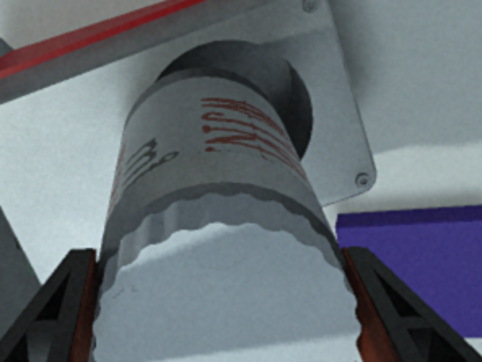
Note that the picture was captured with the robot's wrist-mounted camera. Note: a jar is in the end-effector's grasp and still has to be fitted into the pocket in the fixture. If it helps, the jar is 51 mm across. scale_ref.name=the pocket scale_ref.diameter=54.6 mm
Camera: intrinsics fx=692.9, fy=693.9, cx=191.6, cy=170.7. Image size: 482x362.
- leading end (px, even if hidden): x=202, y=144
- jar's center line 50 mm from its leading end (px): x=211, y=213
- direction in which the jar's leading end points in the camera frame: [-0.03, -0.38, 0.92]
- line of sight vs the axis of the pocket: 19°
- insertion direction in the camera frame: [-0.03, -0.37, 0.93]
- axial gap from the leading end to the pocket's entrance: 3.1 mm
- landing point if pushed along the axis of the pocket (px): x=202, y=141
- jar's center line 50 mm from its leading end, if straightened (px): x=212, y=211

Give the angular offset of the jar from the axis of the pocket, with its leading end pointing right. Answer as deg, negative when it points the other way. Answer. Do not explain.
0

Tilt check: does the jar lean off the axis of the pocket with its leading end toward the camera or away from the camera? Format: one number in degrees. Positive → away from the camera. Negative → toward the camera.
-1

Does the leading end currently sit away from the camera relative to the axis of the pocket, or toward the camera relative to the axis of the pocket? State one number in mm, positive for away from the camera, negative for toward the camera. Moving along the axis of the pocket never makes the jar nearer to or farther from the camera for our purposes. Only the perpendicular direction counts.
3.5

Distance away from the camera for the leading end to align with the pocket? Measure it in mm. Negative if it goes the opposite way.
-3.5
